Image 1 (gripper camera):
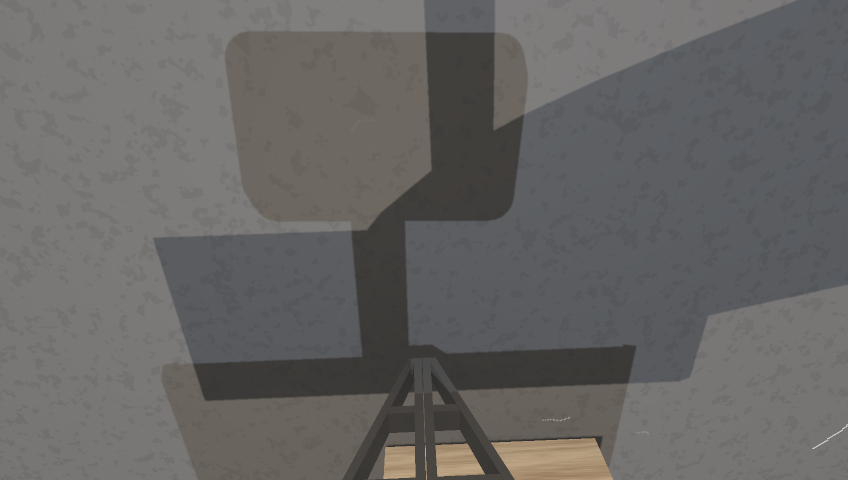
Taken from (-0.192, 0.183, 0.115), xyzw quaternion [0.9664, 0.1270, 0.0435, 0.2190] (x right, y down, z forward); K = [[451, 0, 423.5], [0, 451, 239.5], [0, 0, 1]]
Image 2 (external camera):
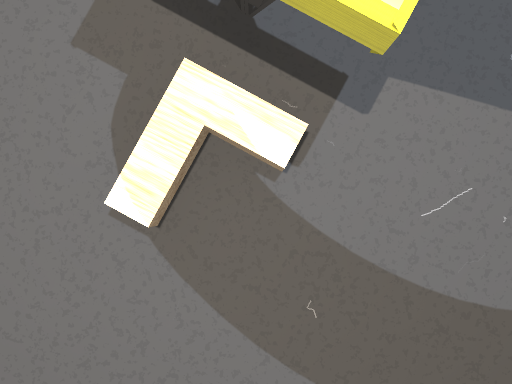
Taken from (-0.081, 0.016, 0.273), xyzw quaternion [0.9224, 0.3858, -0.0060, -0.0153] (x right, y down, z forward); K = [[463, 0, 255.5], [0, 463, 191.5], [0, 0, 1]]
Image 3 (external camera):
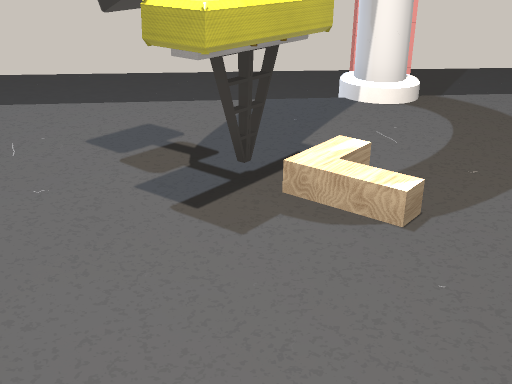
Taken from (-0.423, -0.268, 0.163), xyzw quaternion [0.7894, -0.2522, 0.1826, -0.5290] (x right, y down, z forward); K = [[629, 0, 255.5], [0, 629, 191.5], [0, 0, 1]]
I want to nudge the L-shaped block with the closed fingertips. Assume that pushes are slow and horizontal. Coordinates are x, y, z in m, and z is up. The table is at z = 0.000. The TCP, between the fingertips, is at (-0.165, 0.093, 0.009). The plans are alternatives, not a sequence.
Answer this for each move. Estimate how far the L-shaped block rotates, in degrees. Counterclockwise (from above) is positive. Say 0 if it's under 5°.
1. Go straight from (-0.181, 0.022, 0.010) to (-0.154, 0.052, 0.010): -21
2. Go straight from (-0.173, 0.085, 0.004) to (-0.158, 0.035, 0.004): 8
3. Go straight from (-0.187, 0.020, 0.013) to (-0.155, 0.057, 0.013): -20
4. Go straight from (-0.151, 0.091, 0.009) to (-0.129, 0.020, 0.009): 0
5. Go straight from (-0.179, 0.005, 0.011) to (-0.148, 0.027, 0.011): -11
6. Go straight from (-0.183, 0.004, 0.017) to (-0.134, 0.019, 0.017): 0
